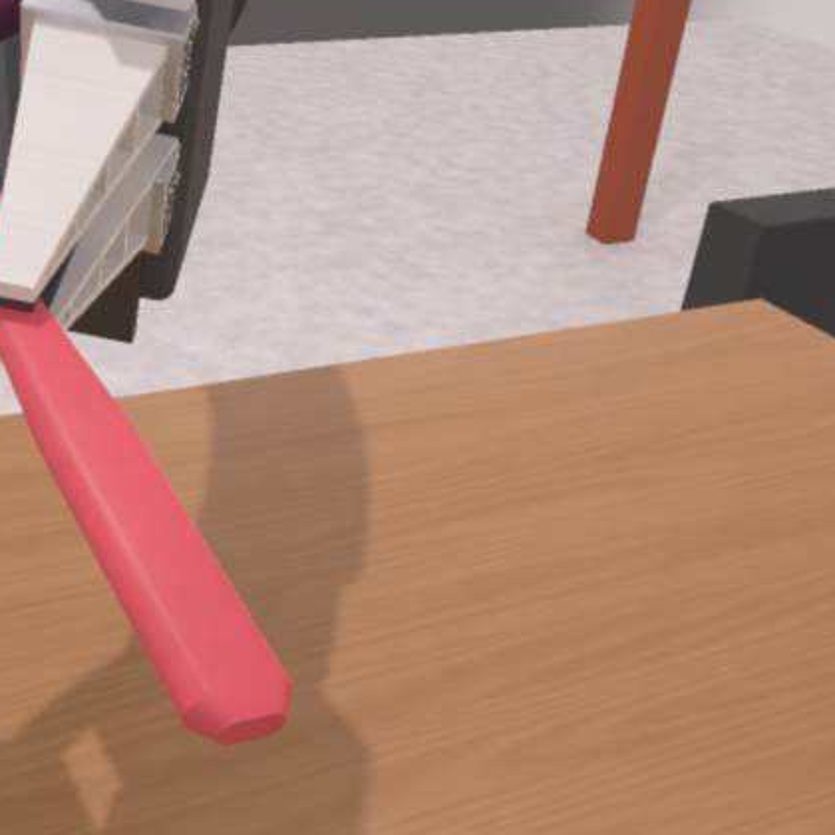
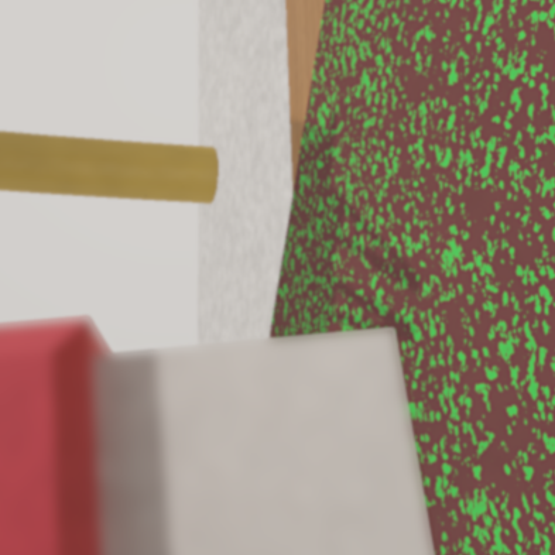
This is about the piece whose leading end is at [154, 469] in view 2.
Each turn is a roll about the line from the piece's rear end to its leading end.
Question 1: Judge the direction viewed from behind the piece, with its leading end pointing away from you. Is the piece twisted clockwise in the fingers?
No
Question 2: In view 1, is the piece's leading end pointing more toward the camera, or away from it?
Toward
